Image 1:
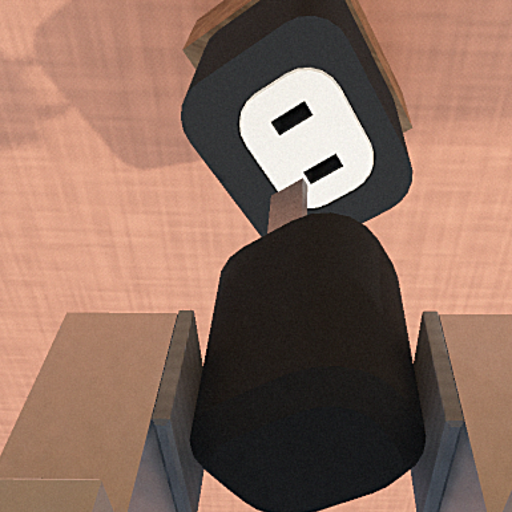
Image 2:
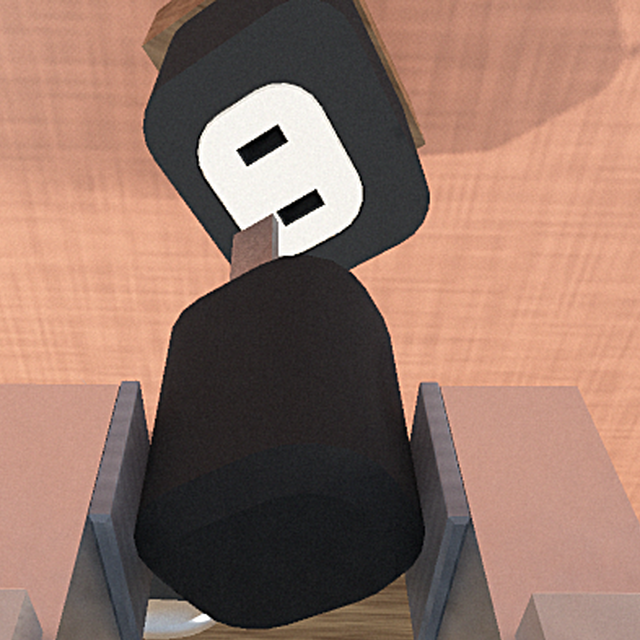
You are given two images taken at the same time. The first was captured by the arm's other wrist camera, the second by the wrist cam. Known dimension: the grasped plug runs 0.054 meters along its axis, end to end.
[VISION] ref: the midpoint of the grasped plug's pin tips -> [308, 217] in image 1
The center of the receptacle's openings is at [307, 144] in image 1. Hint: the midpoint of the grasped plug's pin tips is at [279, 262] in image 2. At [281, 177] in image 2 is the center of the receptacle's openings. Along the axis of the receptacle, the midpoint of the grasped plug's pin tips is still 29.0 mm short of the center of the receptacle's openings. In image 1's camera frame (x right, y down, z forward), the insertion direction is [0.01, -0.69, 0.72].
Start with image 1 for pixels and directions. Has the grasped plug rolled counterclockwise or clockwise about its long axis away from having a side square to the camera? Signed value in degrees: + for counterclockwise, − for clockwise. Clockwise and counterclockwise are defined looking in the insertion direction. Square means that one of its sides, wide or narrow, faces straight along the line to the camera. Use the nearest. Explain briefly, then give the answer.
Across its leading end, its midline runs from [293, 226] to [324, 209]
Square to the camera, that would run from [290, 217] to [326, 218]
So it's rolled about 31° counterclockwise
Answer: 31
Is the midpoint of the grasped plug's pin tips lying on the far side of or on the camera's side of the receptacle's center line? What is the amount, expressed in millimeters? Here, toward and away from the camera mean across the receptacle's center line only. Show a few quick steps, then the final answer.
Image 1: leading end at [308, 217], receptacle at [307, 144]
Image 2: leading end at [279, 262], receptacle at [281, 177]
Let g be the gap along the axis, d the offset away from image 1's camera, and s the offset to the right in image 1
s ≈ 0.3 mm
In image 1 it looks 12.0 mm out along the axis: 0.4 g + 0.92 d = 12.0
In image 2 it looks 11.3 mm out along the axis: 0.4 g - 0.92 d - 0.01 s = 11.3
Solving: g = 29.1 mm, d = 0.4 mm
Answer: 0.4 mm to the far side
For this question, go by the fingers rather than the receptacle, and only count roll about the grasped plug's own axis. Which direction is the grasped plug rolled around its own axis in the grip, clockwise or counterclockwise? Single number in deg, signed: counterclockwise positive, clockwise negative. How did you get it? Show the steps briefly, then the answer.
Across its leading end, its midline runs from [293, 226] to [324, 209]
Square in the fingers, that would run from [290, 217] to [326, 218]
So it's rolled about 31° counterclockwise
Answer: 31
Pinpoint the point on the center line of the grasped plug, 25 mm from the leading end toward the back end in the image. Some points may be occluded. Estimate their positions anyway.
[308, 306]
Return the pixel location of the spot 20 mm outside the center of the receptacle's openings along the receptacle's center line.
[307, 190]
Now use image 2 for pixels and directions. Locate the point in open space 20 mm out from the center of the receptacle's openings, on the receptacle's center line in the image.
[281, 234]
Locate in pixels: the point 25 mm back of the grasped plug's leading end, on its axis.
[279, 371]
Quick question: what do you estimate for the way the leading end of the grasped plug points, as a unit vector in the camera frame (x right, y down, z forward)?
[0.01, -0.70, 0.72]
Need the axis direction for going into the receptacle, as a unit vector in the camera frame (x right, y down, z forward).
[0.01, -0.69, 0.72]
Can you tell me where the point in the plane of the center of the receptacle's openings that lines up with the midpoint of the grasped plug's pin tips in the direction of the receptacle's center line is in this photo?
[280, 175]
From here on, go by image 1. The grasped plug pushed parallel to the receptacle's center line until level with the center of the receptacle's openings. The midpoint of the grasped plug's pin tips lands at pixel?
[309, 146]
